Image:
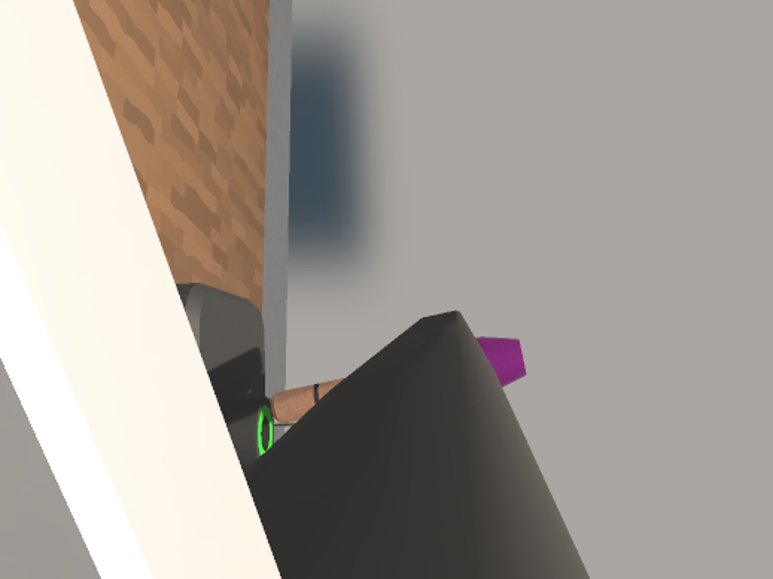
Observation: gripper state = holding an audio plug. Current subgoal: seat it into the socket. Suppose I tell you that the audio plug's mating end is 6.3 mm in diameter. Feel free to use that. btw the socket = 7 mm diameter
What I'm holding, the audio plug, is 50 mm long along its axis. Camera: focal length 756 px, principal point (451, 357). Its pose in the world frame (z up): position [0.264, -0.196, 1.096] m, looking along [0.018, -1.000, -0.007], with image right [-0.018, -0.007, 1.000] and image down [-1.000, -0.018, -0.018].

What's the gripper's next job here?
Swing the audio plug's tail end 10.5° down in the image and 5.1° farther from the camera, pivoting on its leading end. Shift the audio plug 4.9 mm down in the image and 1.2 mm farther from the camera. Then slide it straight in.
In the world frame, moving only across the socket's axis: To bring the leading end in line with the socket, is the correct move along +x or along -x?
-x
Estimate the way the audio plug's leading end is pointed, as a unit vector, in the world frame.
[-0.19, -0.08, -0.98]
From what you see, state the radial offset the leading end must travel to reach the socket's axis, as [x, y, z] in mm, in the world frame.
[-4.9, -0.9, 0.0]
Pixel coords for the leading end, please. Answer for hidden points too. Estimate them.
(274, 408)
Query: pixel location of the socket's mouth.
(265, 433)
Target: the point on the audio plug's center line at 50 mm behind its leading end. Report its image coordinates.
(522, 357)
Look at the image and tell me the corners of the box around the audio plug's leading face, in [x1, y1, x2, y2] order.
[270, 398, 279, 419]
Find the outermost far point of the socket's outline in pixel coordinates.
(269, 433)
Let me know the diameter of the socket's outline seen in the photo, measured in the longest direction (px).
35 px
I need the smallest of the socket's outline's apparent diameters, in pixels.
9 px
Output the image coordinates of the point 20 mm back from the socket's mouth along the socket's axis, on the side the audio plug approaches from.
(365, 431)
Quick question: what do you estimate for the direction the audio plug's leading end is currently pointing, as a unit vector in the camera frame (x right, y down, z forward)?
[-0.98, 0.21, 0.08]
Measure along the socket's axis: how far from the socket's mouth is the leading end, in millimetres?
2.2 mm
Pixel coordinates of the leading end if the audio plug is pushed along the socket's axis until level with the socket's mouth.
(263, 409)
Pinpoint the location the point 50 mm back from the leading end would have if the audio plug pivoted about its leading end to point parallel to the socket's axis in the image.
(527, 404)
